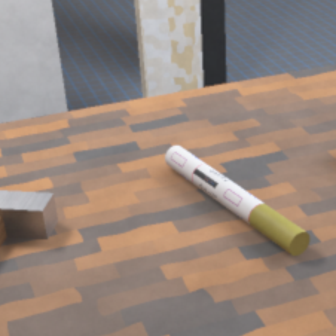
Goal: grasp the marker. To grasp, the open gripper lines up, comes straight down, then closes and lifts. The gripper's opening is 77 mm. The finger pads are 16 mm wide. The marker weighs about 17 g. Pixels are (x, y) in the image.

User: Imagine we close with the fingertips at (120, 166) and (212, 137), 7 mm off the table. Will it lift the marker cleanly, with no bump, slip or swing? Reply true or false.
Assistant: false
